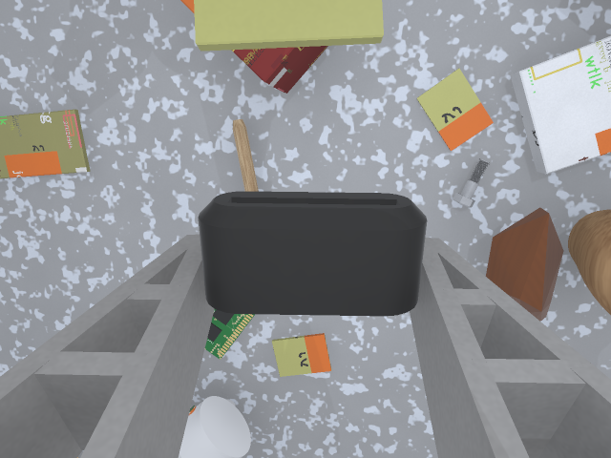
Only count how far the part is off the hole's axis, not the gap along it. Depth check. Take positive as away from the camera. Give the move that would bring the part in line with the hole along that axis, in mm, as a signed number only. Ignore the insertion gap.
-0.9
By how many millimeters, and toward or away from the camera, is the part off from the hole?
0.9 mm away from the camera.
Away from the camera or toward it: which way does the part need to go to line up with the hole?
toward
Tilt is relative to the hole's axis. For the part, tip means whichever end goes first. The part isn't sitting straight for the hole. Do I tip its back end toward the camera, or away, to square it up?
Toward
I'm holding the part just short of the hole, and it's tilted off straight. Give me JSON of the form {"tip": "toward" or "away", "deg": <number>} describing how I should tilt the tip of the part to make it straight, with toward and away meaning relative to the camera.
{"tip": "away", "deg": 23}
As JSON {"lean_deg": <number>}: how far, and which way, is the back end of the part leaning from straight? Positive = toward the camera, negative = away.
{"lean_deg": -23}
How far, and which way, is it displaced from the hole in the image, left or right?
3.2 mm left
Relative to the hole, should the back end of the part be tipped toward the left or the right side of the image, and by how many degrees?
Toward the right side, 3 degrees
